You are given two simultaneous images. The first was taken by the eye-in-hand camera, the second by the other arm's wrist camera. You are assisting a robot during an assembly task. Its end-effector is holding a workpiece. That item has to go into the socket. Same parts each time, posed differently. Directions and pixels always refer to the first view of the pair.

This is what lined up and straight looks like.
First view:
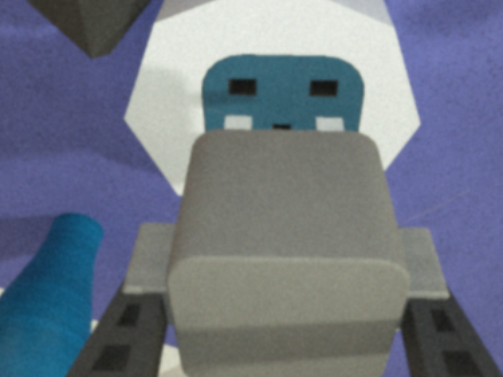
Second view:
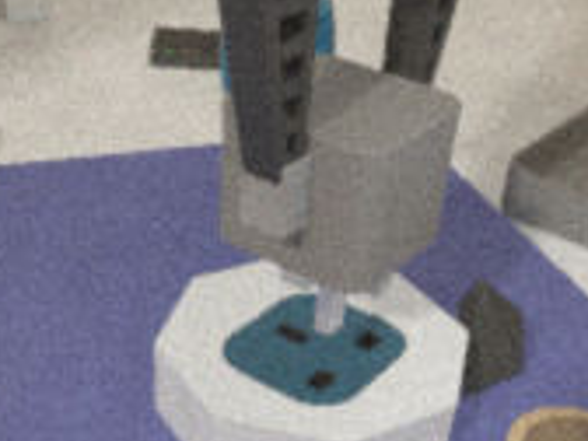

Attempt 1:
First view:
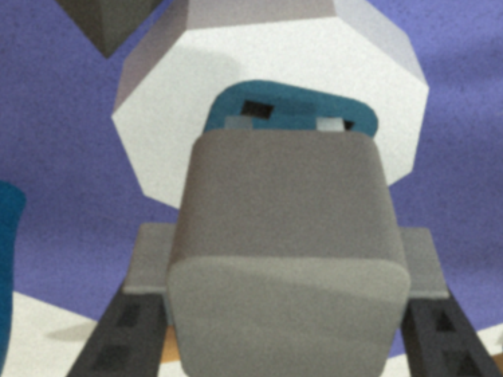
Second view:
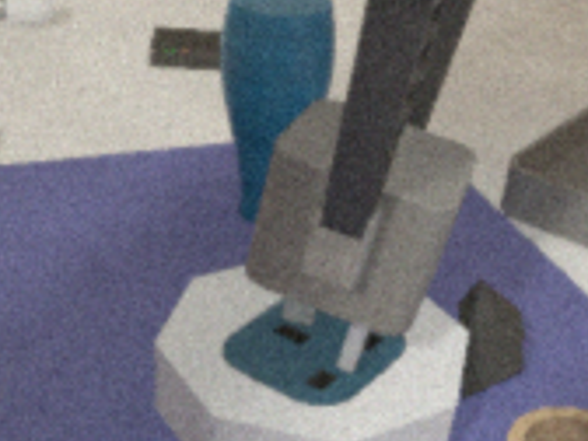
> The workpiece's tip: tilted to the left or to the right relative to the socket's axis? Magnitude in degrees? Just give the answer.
3 degrees right

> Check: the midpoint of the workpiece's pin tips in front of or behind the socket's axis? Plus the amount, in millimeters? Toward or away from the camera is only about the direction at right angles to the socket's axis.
1.6 mm in front

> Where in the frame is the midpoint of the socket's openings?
(285, 142)

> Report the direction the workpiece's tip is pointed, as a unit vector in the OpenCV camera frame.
[0.01, -0.62, 0.79]

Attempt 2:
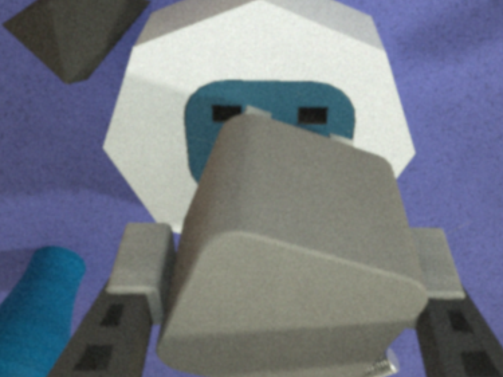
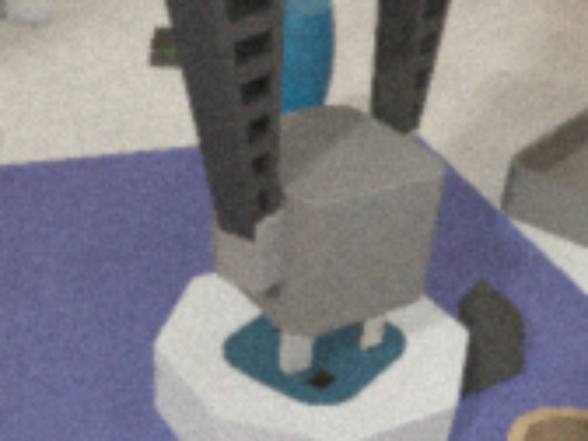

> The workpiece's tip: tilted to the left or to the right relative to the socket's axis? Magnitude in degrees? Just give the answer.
1 degree right

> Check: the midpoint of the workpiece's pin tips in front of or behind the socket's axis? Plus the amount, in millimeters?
0.0 mm

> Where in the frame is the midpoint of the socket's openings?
(269, 144)

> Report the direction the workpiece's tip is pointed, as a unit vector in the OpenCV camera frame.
[0.02, -0.58, 0.81]
